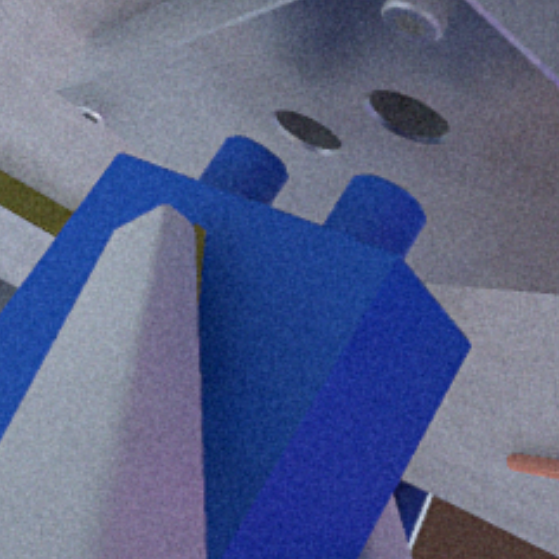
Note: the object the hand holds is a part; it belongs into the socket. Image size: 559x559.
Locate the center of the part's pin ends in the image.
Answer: [321, 173]
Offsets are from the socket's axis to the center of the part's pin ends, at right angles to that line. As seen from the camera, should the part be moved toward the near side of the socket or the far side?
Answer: far
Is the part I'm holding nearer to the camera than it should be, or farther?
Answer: It's nearer than it should be.
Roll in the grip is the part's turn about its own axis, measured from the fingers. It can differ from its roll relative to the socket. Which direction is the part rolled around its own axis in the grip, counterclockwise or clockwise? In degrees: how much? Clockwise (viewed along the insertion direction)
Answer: Clockwise, 9°
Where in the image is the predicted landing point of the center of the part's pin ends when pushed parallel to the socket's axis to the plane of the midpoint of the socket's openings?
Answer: [351, 114]
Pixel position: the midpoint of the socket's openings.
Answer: [352, 126]
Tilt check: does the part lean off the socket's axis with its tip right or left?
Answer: Right
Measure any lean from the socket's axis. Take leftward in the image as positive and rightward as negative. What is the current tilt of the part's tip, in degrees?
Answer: -5°
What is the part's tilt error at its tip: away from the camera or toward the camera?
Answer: The tip is off by 2° toward the camera.
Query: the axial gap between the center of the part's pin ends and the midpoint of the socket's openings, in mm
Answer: 7.3 mm
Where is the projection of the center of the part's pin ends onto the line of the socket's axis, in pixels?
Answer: [323, 183]
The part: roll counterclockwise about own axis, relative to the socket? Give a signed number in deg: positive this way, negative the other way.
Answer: -21
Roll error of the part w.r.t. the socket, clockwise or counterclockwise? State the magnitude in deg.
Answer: Clockwise, 21°
